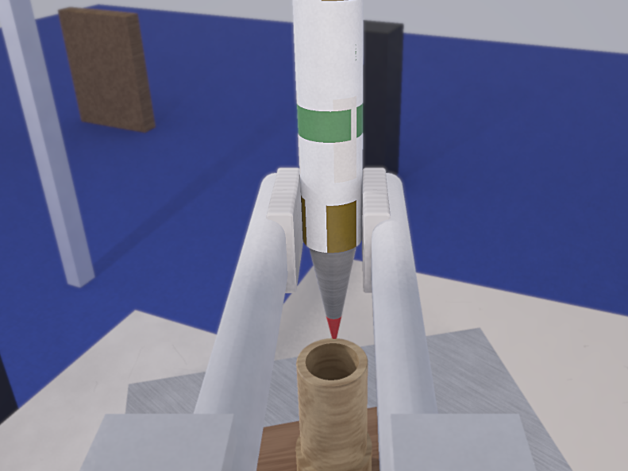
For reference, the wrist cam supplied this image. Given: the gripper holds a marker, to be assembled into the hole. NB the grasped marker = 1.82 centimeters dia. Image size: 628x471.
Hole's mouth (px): [332, 361]
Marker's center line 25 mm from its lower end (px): [333, 273]
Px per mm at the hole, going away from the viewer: 1.9
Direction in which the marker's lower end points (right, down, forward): [0.00, 0.90, 0.43]
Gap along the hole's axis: 18.5 mm
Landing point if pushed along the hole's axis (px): [335, 379]
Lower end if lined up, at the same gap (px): [331, 320]
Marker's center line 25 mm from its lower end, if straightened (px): [333, 274]
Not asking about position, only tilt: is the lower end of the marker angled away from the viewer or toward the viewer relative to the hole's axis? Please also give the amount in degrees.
2° toward
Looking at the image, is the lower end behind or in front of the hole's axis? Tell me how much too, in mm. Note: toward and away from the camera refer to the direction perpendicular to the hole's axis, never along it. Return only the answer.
9.1 mm in front
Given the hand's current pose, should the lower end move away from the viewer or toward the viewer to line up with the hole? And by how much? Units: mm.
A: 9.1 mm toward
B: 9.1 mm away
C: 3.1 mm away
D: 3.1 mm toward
B
